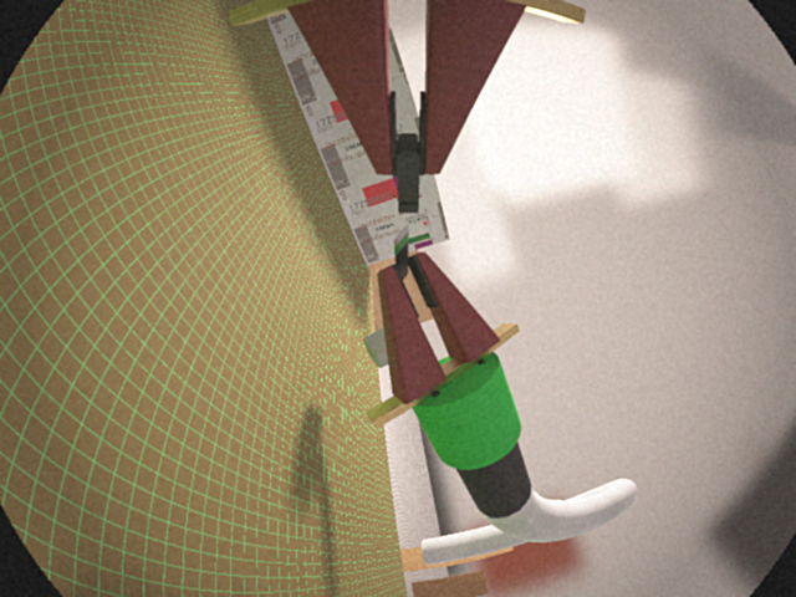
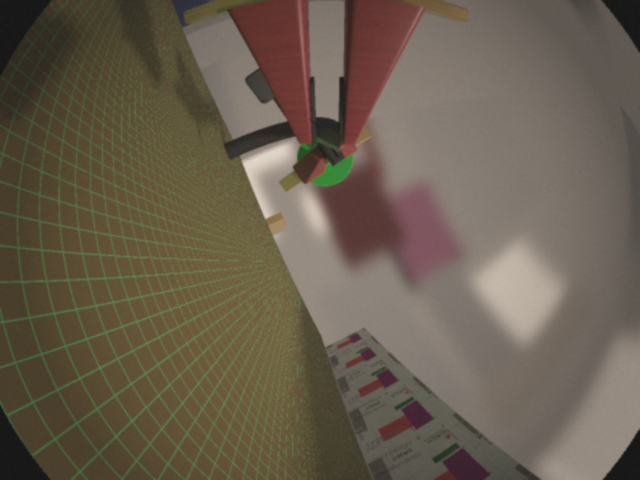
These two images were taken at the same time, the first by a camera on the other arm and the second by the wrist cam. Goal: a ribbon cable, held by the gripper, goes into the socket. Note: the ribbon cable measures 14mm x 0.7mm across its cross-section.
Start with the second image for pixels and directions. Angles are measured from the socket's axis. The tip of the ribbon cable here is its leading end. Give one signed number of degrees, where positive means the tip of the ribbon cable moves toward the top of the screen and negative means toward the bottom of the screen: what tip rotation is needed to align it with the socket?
3

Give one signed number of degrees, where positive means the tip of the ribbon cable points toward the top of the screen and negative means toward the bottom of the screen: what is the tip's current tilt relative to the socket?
-3

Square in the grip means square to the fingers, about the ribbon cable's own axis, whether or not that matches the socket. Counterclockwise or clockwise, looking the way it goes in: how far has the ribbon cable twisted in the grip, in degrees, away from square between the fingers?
clockwise, 29 degrees

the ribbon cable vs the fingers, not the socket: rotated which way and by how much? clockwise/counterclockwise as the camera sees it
clockwise, 29°

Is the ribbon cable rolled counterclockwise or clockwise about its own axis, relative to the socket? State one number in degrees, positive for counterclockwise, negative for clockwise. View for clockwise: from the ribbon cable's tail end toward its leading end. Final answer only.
28

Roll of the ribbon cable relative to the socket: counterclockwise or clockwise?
counterclockwise

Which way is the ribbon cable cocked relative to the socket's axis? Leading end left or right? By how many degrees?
right, 2 degrees
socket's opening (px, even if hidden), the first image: (408, 199)
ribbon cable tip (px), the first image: (401, 232)
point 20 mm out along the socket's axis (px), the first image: (408, 232)
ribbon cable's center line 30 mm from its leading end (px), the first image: (402, 274)
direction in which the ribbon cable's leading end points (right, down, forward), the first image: [-0.01, -0.63, -0.78]
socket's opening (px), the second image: (331, 147)
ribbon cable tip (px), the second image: (328, 146)
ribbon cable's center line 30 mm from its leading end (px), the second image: (328, 131)
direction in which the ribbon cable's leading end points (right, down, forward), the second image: [0.00, -0.19, 0.98]
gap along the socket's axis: 19.8 mm
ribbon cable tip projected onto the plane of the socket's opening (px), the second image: (327, 150)
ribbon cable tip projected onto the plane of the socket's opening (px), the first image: (400, 199)

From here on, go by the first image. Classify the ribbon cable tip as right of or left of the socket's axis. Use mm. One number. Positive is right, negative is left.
-3.6

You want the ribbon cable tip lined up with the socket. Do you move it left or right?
right

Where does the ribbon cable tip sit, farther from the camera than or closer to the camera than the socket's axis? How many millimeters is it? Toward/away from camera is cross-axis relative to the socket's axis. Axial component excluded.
farther, 0.1 mm
